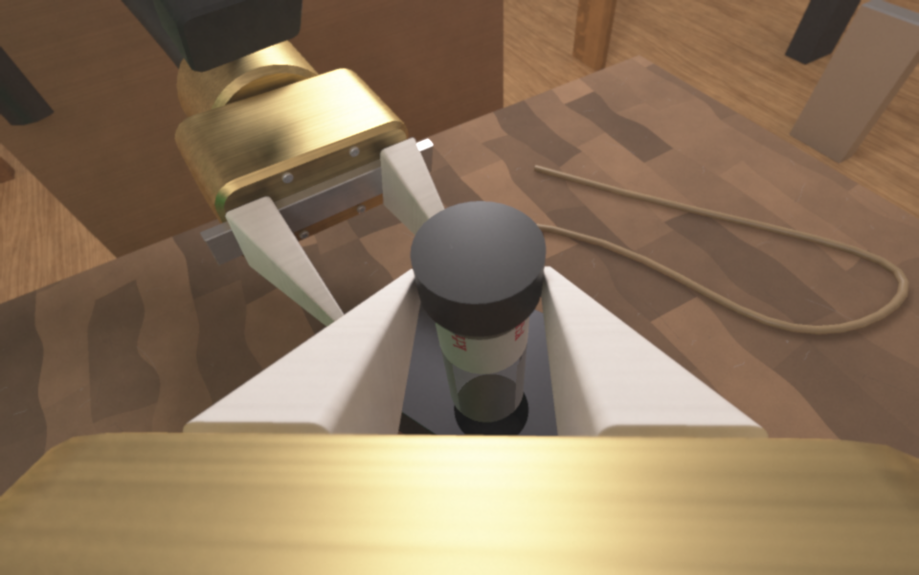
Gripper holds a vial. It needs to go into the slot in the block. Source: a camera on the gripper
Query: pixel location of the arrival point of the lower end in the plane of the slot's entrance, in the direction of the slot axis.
[487, 407]
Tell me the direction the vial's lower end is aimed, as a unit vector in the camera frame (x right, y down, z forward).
[0.07, 0.60, 0.80]
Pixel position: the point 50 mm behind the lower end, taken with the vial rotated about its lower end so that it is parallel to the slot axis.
[481, 316]
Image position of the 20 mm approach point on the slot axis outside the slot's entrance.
[490, 387]
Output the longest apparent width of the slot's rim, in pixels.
75 px
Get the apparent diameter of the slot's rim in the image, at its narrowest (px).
71 px
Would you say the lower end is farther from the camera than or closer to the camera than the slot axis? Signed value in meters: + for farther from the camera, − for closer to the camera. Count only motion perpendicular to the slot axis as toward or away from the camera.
0.0001
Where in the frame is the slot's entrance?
[491, 408]
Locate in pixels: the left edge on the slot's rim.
[453, 409]
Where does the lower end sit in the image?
[486, 387]
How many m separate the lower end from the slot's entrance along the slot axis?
0.0197 m
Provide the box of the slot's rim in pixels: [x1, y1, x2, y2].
[453, 374, 528, 445]
